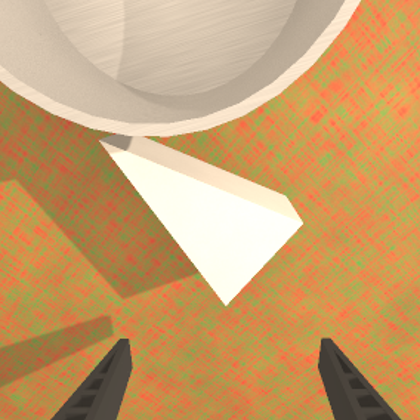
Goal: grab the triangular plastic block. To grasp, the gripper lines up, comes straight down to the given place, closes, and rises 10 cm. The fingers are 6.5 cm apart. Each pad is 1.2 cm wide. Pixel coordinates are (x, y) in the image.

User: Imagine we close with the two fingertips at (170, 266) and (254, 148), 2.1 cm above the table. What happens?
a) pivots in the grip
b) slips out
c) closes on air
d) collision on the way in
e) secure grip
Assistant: e
